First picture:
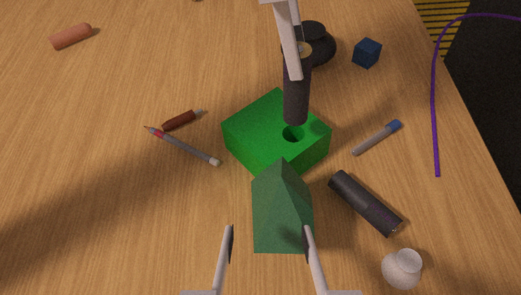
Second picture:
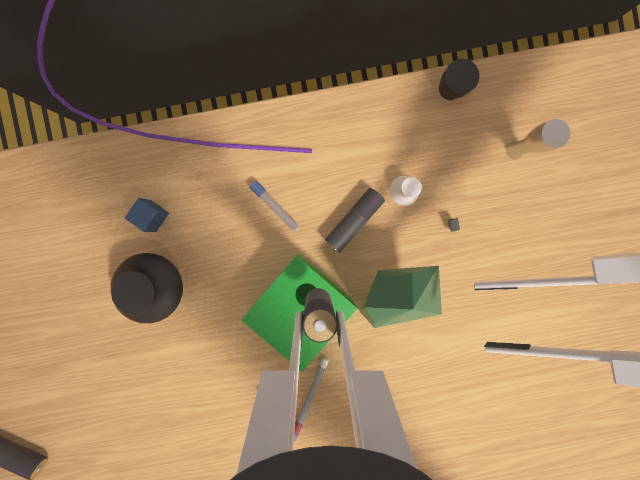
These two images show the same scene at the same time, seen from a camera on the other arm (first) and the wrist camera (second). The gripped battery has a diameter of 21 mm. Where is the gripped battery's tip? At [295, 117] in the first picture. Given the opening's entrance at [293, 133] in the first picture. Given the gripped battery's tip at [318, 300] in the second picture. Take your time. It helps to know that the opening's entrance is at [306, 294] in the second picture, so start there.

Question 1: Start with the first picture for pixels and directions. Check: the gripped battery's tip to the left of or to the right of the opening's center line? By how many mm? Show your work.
Leading end at [295, 117], opening at [293, 133]
Gap along the axis ≈ 34.8 mm
Pushed straight in, it lands at [294, 142]
Its miss has a component of 1.1 px to the right
Scale that way ≈ 1.07 px/mm
Offset = 1.1 / 1.07 = 1.0 mm
So: 1.0 mm right
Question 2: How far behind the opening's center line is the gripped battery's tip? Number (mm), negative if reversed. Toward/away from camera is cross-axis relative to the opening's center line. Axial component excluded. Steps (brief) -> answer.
Leading end at [295, 117], opening at [293, 133]
Gap along the axis ≈ 34.8 mm
Pushed straight in, it lands at [294, 142]
Its miss has a component of 8.5 px toward the viewer
Scale that way ≈ 0.84 px/mm
Offset = 8.5 / 0.84 = 10.1 mm
So: -10.1
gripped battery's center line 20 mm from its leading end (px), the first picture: [295, 100]
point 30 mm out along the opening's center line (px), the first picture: [294, 112]
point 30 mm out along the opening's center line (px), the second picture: [306, 301]
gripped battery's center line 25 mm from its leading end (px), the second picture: [318, 308]
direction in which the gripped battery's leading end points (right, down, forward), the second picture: [0.00, -0.02, 1.00]
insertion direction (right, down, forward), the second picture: [0.00, -0.02, 1.00]
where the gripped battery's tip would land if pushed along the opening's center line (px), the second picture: [317, 292]
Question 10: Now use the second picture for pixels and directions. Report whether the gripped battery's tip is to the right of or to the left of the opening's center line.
right
